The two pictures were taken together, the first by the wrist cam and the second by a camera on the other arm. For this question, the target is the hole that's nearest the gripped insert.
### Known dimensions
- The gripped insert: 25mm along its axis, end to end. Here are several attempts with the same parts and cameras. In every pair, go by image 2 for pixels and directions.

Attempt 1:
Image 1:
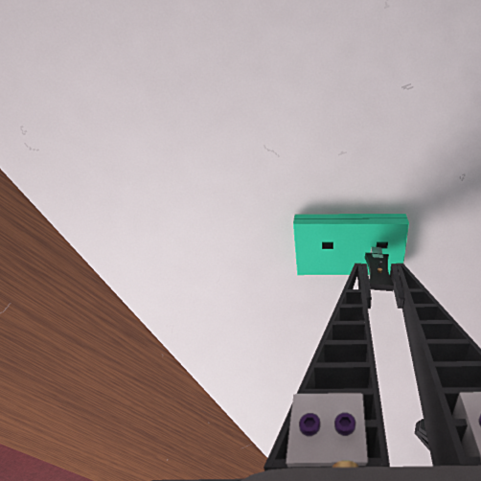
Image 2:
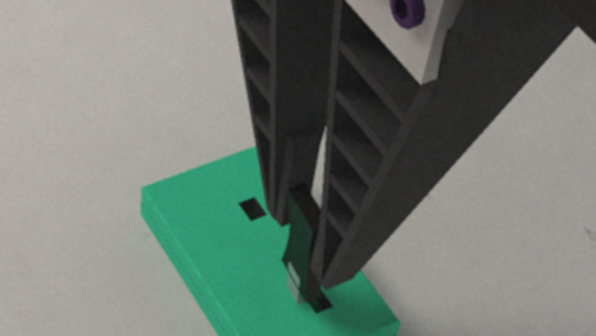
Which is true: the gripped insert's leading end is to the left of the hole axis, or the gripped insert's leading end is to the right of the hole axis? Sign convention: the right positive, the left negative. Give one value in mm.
-3.5
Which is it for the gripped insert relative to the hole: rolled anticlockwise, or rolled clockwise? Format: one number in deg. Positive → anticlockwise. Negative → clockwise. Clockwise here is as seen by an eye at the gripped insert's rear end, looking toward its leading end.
-6
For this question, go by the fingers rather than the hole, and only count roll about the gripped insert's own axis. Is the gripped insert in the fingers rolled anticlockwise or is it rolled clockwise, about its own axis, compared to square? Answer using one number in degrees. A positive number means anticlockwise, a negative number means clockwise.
-6
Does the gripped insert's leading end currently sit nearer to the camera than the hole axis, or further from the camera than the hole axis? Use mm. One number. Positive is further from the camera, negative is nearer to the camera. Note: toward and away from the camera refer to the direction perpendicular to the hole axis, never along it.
+0.6
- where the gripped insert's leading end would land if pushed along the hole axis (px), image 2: (299, 293)
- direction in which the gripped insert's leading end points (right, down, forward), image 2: [0.03, 0.56, 0.83]

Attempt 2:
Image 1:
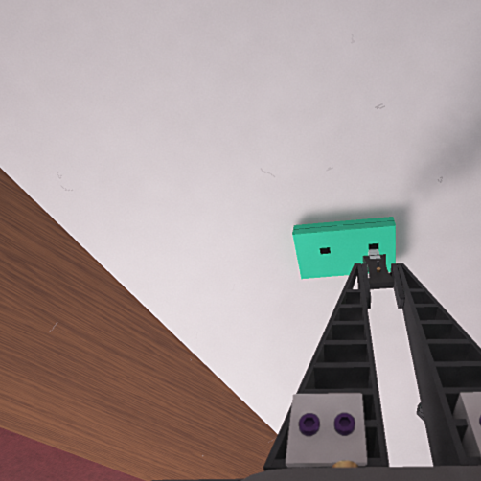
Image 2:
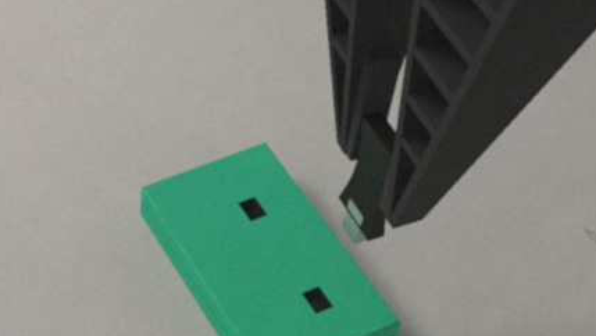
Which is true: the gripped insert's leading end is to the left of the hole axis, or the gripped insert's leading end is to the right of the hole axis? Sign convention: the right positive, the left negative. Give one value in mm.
+4.0
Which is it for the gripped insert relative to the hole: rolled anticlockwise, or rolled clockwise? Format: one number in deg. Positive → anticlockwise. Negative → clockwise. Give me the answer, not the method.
-2
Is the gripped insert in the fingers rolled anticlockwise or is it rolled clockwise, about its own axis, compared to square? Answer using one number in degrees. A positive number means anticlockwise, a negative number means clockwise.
+3
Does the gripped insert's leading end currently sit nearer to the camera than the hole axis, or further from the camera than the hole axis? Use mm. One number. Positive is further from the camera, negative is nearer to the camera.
+5.5
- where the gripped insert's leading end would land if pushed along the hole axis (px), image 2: (343, 282)
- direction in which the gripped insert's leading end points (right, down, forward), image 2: [-0.08, 0.55, 0.83]

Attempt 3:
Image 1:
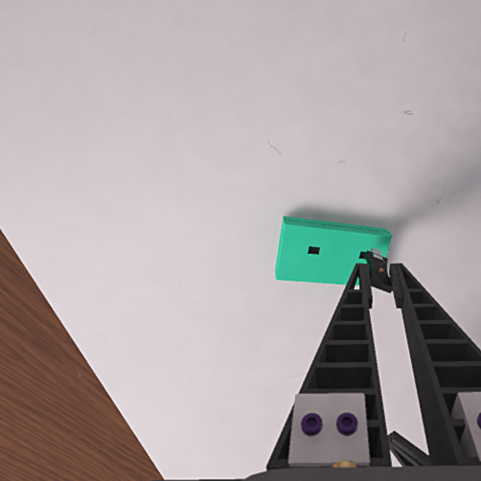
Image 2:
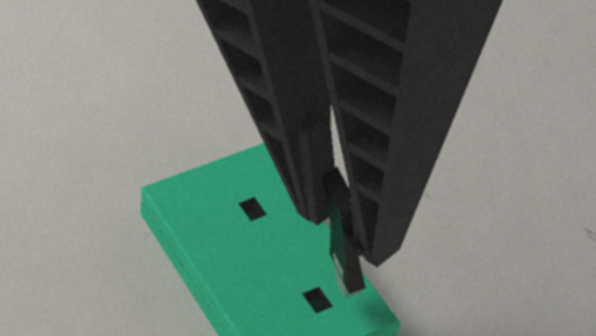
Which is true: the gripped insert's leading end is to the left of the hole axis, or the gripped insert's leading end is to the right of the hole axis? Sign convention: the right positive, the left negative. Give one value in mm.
+5.1
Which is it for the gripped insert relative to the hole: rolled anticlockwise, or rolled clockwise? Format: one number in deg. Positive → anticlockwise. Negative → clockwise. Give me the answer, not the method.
-13
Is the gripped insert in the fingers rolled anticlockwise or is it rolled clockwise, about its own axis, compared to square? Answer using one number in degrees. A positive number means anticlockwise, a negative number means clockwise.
-25
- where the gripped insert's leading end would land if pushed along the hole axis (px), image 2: (345, 300)
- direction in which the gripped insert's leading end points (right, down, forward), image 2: [0.18, 0.63, 0.76]
